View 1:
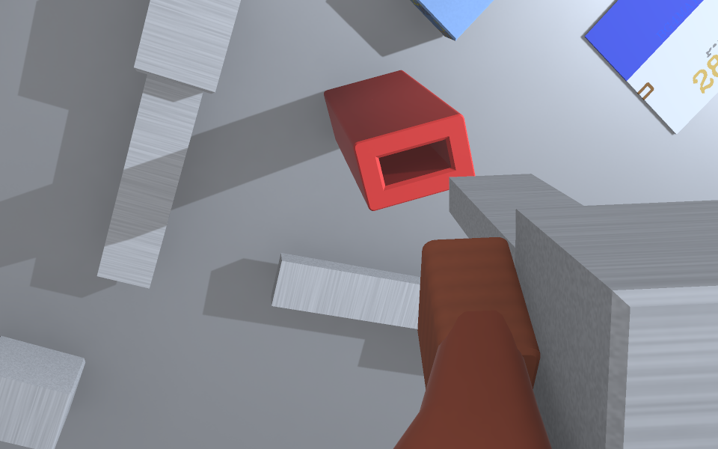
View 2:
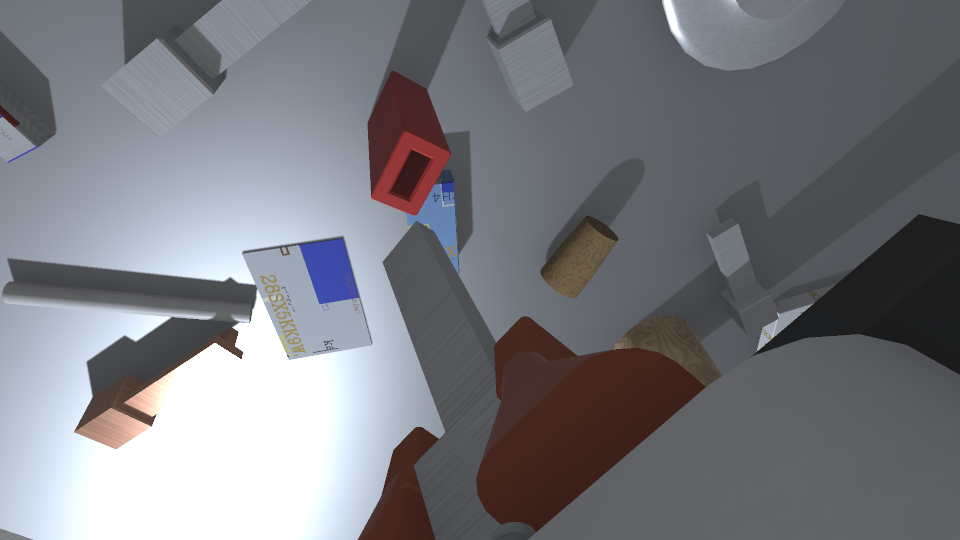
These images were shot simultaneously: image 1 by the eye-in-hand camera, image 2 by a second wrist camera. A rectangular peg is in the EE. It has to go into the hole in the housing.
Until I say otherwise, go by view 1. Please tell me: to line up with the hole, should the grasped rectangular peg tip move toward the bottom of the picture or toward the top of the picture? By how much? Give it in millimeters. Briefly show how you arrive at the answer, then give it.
Tip at (490, 192), hole at (416, 163)
Gap along the axis ≈ 33.4 mm
Pushed straight in, it lands at (449, 153)
Its miss has a component of 9.2 px toward the top of the picture
Scale that way ≈ 3.83 px/mm
Offset = 9.2 / 3.83 = 2.4 mm
=> Down, 2.4 mm

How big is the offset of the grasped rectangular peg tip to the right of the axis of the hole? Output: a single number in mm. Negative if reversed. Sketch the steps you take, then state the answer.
Tip at (490, 192), hole at (416, 163)
Gap along the axis ≈ 33.4 mm
Pushed straight in, it lands at (449, 153)
Its miss has a component of 33.3 px right
Scale that way ≈ 3.86 px/mm
Offset = 33.3 / 3.86 = 8.6 mm
=> +8.6

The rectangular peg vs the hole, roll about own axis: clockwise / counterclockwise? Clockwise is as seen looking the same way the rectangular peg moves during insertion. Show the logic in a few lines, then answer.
Across its tip, its midline runs from (490, 209) to (490, 175)
Matched to the hole, that would run from (493, 209) to (486, 176)
So it's rolled about 12° clockwise
=> Clockwise

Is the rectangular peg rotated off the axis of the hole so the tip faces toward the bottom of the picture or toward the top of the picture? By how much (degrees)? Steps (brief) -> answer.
Tip at (490, 192)
50 mm back along its center line: (561, 255)
If it were straight, that would be at (593, 293)
The difference has a component of 38.5 px toward the top of the picture
At about 6.25 px/mm, that's 38.5 / 6.25 = 6.2 mm
Its rear end leans asin(6.2 / 50) = 7° that way, so its tip points toward the bottom of the picture
=> Down, 7°
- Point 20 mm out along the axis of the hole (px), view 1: (434, 186)
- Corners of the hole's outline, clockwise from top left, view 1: (379, 158), (446, 140), (452, 168), (385, 186)
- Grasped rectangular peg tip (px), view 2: (408, 246)
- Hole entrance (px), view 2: (410, 175)
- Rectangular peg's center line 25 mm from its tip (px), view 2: (430, 295)
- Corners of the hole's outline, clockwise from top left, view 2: (412, 150), (431, 159), (409, 199), (390, 191)
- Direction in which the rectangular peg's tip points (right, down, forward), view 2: [-0.35, -0.58, 0.73]
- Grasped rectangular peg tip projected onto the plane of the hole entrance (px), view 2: (400, 196)
